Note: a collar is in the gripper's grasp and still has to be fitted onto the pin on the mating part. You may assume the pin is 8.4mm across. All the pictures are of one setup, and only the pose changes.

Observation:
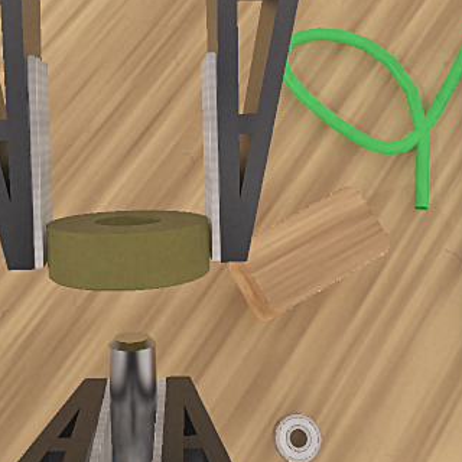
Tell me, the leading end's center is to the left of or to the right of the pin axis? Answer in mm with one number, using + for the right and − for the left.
0.0

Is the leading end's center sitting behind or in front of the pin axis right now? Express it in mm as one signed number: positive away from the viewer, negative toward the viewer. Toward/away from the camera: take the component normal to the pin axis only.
0.0

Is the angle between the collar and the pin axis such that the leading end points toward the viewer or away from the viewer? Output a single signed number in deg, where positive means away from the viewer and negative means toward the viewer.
0.0

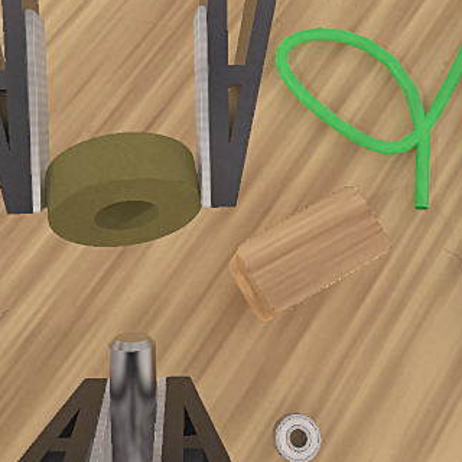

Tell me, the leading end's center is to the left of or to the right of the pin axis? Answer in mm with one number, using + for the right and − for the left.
-0.3

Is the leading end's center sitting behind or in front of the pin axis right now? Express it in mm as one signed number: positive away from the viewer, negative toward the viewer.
5.0

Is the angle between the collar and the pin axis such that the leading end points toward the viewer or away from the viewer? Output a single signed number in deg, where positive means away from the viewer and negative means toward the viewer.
-33.3

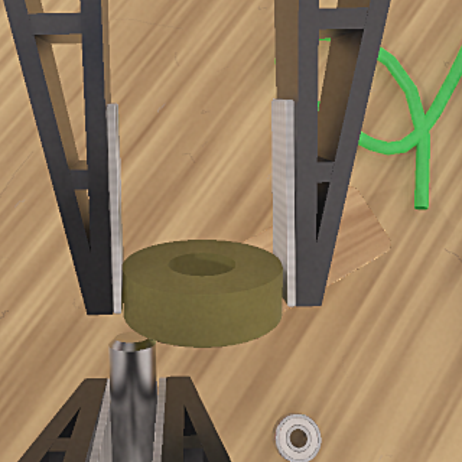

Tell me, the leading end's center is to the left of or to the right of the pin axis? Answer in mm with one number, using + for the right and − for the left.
12.6

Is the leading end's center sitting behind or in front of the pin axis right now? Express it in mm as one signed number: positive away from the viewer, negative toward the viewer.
1.2

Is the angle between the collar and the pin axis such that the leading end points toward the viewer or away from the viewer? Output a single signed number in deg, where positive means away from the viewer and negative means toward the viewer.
7.9

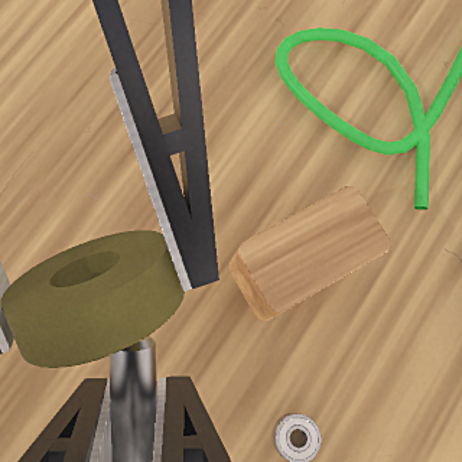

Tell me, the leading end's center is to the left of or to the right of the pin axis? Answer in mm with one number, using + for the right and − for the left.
-4.7

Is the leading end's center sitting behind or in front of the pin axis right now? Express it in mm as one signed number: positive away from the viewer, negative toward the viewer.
-7.8

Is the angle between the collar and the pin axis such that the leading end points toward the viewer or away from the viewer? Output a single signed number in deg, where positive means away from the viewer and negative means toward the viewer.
8.3

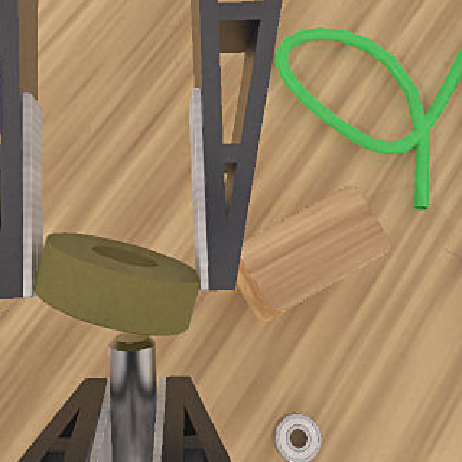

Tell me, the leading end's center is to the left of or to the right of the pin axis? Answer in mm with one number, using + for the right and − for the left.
-3.4

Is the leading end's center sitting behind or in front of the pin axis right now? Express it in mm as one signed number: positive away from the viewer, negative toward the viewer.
0.5

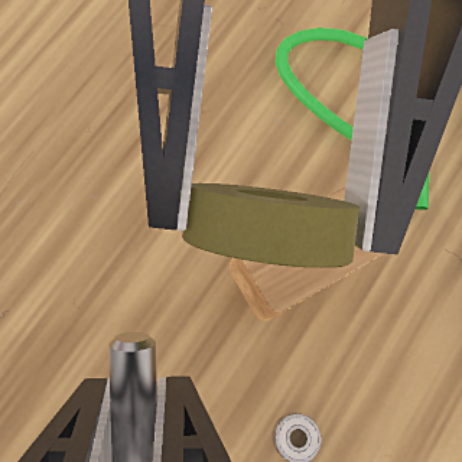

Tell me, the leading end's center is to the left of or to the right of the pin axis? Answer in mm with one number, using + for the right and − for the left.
23.3

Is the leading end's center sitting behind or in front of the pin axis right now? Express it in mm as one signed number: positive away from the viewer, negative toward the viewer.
-5.9

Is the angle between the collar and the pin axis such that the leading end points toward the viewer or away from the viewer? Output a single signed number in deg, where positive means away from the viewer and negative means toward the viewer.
-0.8

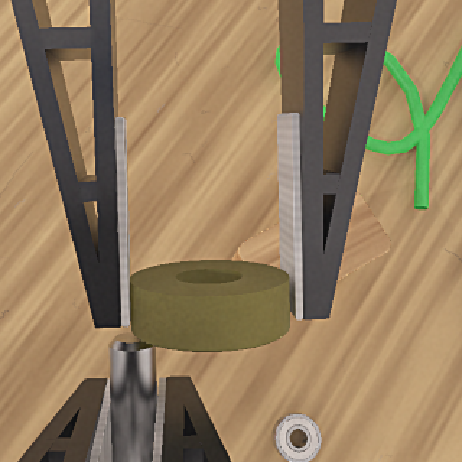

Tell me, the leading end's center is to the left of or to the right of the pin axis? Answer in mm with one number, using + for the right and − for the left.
13.9

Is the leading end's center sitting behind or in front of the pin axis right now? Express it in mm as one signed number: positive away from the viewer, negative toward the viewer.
0.8

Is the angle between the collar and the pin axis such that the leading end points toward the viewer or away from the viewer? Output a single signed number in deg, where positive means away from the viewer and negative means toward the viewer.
0.0
